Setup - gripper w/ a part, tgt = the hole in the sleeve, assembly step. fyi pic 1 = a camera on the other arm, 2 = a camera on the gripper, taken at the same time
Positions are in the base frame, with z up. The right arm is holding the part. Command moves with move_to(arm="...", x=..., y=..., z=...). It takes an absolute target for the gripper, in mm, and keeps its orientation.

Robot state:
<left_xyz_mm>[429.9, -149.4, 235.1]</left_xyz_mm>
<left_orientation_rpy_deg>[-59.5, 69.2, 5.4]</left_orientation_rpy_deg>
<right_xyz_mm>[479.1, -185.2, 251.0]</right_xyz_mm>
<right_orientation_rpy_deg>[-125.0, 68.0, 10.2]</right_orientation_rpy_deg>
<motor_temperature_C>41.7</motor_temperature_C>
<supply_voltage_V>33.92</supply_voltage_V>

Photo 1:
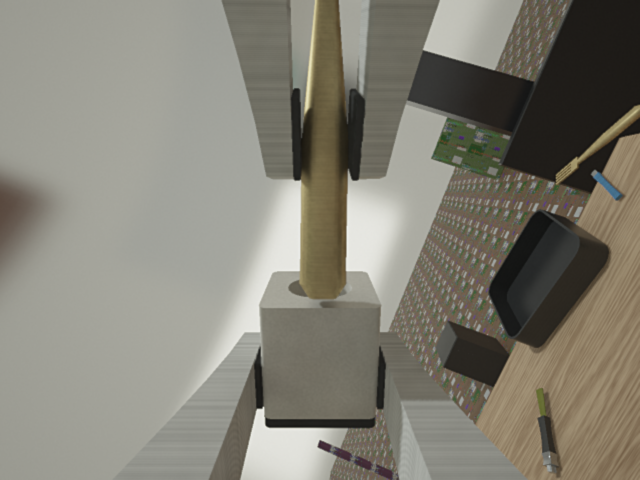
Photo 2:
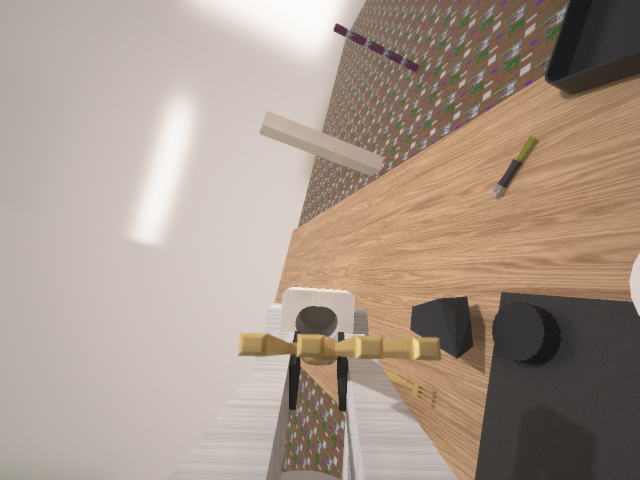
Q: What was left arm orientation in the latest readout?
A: [-59.5, 69.2, 5.4]
